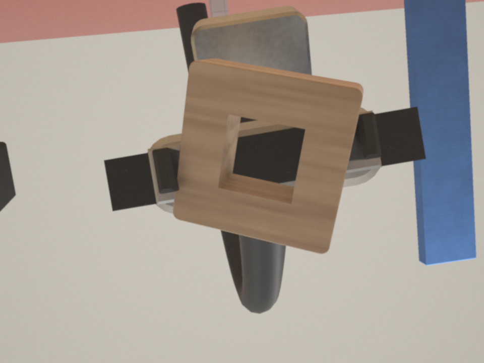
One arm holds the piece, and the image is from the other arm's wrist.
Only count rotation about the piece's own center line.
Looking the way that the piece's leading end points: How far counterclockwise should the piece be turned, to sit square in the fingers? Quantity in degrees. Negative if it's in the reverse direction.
-19
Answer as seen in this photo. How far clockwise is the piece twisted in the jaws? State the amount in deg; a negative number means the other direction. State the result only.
19
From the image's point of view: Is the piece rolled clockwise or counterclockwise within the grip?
clockwise
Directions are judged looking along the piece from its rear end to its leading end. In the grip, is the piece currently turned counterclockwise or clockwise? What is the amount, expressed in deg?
19° counterclockwise
